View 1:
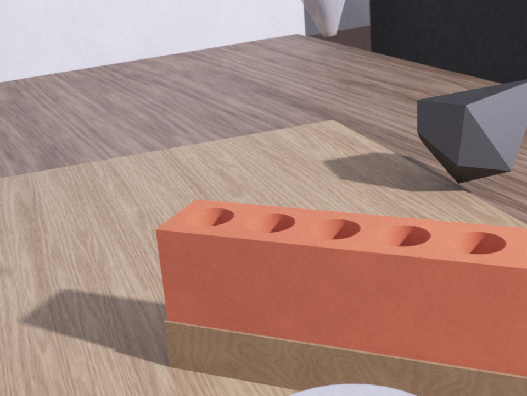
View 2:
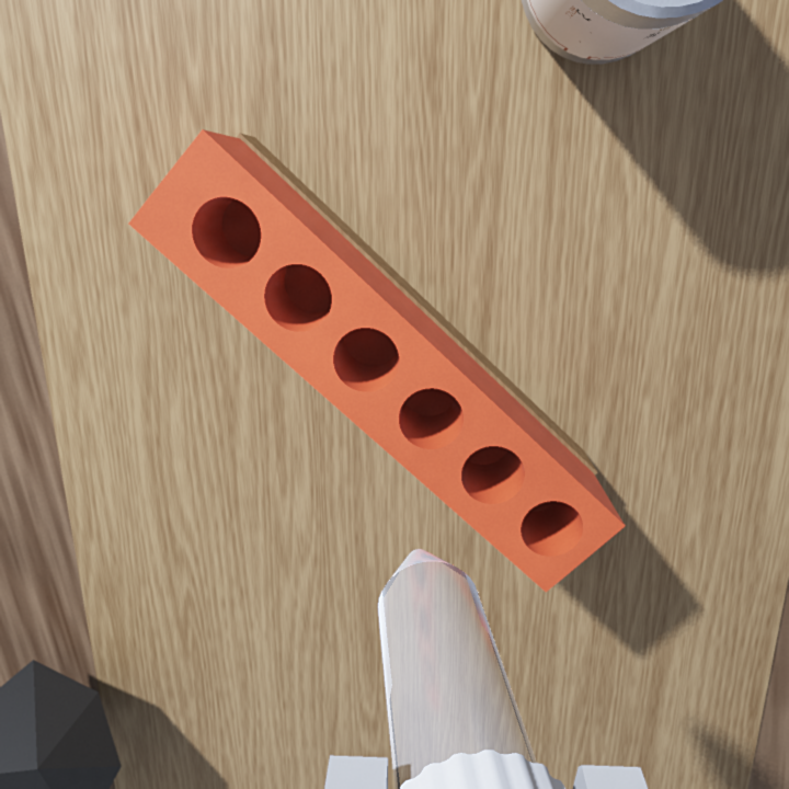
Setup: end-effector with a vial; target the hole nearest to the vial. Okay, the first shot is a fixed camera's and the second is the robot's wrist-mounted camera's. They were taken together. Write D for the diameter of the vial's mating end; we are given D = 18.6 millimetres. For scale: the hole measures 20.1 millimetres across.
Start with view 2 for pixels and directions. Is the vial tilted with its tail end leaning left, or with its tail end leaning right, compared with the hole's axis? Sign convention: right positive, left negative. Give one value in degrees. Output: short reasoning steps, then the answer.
Tip at (418, 559)
50 mm back along its center line: (460, 749)
If it were straight, that would be at (419, 755)
The difference has a component of 40.8 px right
At about 7.36 px/mm, that's 40.8 / 7.36 = 5.5 mm
Its tail end leans asin(5.5 / 50) = 6° that way, so its tip points left
So: +6

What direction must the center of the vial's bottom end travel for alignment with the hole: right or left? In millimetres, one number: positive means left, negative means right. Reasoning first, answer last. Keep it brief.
Tip at (418, 559), hole at (431, 419)
Gap along the axis ≈ 73.6 mm
Pushed straight in, it lands at (418, 432)
Its miss has a component of 13.1 px left
Scale that way ≈ 3.24 px/mm
Offset = 13.1 / 3.24 = 4.0 mm
So: -4.0

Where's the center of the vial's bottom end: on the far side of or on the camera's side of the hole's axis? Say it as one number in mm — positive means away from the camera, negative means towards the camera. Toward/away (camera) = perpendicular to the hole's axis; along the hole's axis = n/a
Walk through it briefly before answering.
View 2: tip at (418, 559), hole at (431, 419)
View 1: tip at (329, 34), hole at (334, 229)
Let g be the gap along the axis, d the offset away from view 2's camera, and s the offset to the right in view 2
s ≈ -4.0 mm
In view 2 it looks 28.7 mm out along the axis: 0.34 g + 0.94 d + 0.03 s = 28.7
In view 1 it looks 70.0 mm out along the axis: 0.92 g + 0.35 d - 0.16 s = 70.0
Solving: g = 73.9 mm, d = 3.9 mm
So: +3.9
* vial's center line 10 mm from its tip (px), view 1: (325, 7)
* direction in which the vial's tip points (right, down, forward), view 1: [0.18, 0.90, 0.39]
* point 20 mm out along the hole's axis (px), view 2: (432, 443)
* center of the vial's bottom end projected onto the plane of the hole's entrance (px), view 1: (338, 223)
